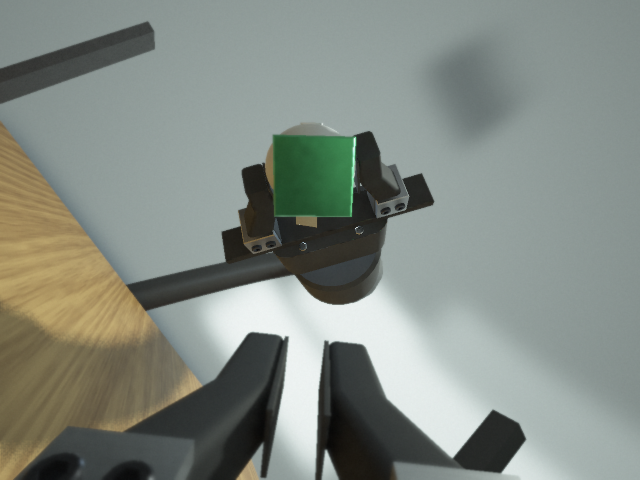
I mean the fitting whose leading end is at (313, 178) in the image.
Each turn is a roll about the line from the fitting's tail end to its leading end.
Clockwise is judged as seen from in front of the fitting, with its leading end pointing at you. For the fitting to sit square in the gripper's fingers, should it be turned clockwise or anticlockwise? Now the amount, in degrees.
17° anticlockwise
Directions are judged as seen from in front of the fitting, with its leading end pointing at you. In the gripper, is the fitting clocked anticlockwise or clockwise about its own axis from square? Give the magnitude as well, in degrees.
17° clockwise
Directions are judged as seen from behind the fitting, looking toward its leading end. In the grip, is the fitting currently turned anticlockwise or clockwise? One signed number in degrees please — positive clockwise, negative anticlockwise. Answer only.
-17
